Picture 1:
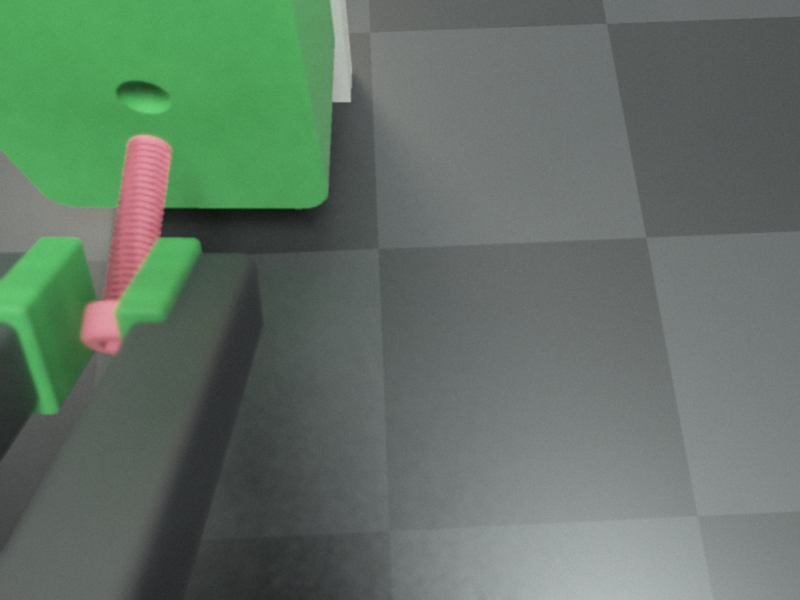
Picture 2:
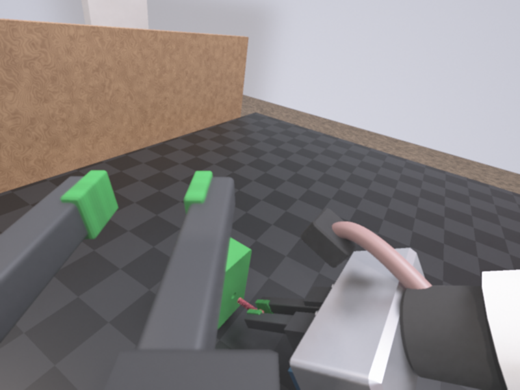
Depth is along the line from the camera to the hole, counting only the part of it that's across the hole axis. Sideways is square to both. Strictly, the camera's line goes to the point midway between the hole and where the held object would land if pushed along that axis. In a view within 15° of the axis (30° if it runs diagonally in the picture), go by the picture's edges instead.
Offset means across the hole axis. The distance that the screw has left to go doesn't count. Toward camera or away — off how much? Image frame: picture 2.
2.4 mm away from the camera.
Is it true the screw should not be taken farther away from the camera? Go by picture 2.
Yes
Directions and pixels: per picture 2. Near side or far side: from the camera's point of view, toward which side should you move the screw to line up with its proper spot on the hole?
Near side
